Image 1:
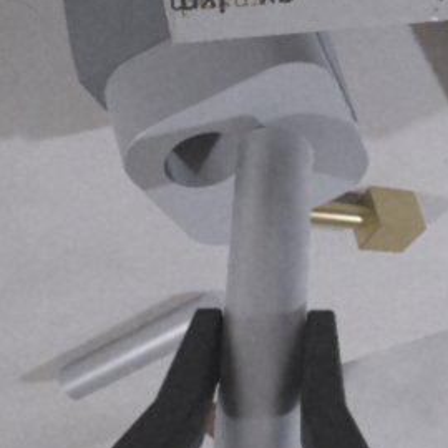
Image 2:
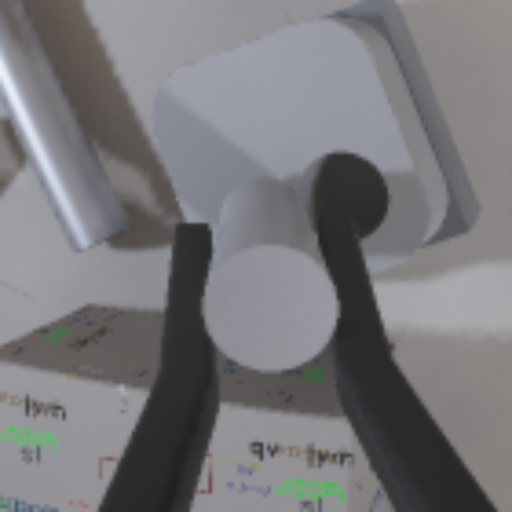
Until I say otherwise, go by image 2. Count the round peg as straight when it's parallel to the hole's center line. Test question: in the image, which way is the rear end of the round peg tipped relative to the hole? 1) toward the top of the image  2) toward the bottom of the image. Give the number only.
1
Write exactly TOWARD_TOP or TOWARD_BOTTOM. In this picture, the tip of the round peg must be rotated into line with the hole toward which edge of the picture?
TOWARD_TOP
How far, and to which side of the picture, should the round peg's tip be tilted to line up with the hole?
19° to the right
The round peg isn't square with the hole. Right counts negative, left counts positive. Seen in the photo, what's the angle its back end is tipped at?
-19°
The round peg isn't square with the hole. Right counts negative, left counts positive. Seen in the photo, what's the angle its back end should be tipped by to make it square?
19°
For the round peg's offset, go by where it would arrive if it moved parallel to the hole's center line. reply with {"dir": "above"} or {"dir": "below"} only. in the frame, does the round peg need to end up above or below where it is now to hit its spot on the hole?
{"dir": "above"}
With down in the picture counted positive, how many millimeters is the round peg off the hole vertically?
4.1 mm
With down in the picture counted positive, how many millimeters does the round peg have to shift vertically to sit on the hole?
-4.1 mm
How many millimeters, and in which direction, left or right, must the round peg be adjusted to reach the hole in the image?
13.9 mm, right
